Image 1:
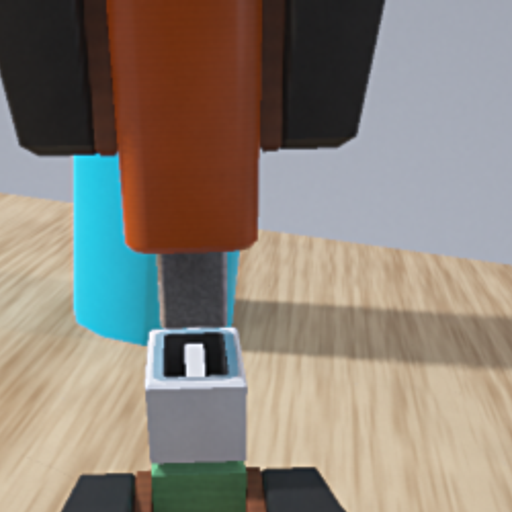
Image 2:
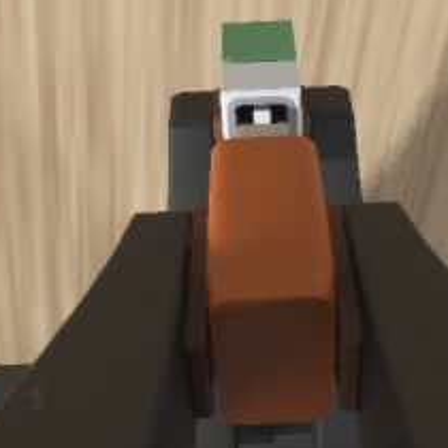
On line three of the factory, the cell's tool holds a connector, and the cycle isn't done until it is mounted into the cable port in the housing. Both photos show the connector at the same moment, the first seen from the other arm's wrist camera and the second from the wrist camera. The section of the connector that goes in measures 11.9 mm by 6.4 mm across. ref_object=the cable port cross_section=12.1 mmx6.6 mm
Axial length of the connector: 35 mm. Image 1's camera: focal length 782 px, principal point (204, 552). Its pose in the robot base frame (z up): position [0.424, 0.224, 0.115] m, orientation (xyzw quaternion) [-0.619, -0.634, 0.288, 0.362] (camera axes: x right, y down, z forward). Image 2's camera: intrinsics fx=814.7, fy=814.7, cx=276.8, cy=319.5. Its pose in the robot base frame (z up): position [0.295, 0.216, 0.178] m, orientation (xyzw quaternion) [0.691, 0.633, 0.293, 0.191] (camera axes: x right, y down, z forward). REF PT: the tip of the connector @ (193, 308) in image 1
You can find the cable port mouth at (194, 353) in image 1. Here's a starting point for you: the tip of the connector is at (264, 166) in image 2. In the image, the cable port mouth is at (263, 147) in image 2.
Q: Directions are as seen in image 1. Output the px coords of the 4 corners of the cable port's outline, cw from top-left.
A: (163, 333), (223, 332), (229, 376), (162, 378)
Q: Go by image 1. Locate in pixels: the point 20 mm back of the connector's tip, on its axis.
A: (186, 77)
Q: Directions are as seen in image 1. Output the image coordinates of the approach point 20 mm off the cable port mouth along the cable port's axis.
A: (188, 139)
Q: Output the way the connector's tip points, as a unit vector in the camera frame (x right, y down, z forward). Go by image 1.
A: [0.02, 0.81, 0.59]
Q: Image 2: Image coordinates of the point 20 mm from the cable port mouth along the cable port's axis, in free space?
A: (267, 238)
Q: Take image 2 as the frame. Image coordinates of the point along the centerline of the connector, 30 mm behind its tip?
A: (272, 326)
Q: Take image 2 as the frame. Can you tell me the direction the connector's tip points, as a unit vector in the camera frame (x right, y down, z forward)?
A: [-0.04, -0.65, 0.75]
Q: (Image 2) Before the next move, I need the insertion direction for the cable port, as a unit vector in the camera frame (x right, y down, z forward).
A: [-0.04, -0.65, 0.75]
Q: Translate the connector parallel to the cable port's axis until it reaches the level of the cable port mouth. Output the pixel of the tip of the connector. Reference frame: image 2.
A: (263, 147)
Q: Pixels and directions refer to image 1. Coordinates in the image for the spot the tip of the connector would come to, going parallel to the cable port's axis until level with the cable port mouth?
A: (194, 353)
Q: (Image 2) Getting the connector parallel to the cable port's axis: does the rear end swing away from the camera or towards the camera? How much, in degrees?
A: 0°
